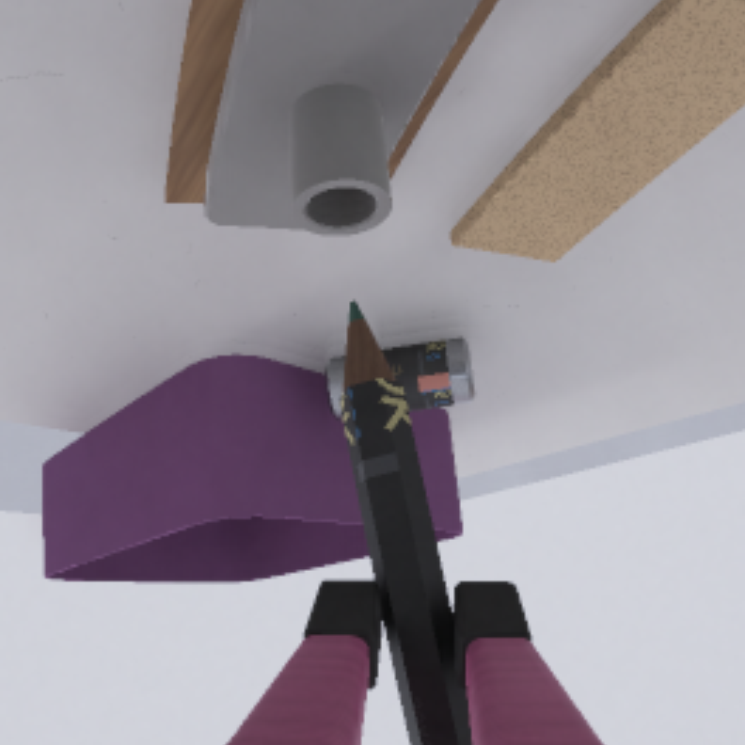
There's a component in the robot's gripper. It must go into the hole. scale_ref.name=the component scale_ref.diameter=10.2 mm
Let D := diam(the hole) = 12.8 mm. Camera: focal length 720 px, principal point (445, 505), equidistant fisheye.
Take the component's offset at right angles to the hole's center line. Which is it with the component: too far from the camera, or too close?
Too close to the camera, 4.6 mm.

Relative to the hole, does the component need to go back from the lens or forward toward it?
Back from the lens, 4.6 mm.

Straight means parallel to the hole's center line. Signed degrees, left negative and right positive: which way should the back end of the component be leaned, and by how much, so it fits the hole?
-6°

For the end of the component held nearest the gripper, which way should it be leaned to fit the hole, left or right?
left
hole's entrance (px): (341, 209)
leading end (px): (353, 302)
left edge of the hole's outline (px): (306, 212)
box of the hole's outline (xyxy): [306, 188, 376, 228]
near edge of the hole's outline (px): (340, 189)
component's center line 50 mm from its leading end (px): (416, 611)
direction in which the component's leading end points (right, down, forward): [-0.21, -0.96, 0.18]
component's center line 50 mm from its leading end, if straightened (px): (383, 617)
